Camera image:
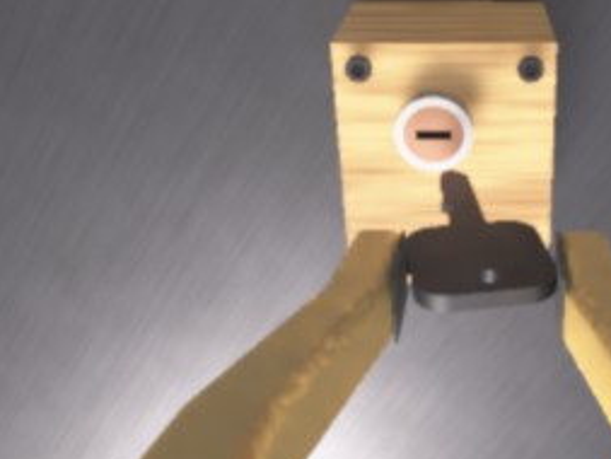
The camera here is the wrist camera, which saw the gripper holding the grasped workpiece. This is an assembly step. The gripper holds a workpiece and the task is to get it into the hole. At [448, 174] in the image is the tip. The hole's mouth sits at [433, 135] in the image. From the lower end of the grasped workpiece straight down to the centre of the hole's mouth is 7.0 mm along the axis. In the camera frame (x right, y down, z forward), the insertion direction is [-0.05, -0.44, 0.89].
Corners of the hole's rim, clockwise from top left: [415, 129], [451, 129], [451, 140], [416, 140]
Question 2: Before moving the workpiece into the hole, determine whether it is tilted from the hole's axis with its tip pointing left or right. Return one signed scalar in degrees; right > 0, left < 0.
-10
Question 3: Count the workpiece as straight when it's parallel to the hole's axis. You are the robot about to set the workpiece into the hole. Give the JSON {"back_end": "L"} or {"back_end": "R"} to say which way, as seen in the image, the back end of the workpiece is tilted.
{"back_end": "R"}
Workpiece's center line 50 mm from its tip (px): [491, 297]
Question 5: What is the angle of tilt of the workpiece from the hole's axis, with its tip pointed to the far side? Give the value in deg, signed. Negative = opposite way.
+1
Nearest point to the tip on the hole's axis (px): [432, 147]
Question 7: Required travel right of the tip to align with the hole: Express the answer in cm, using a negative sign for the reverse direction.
-0.39
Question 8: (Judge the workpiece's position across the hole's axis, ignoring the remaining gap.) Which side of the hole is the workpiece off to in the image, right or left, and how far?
Right, 3.9 mm
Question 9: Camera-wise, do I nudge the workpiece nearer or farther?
nearer
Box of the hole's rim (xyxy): [415, 129, 451, 140]
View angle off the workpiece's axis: 25°
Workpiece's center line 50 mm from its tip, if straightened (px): [439, 301]
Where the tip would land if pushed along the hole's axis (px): [448, 161]
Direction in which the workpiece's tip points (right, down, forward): [-0.21, -0.43, 0.88]
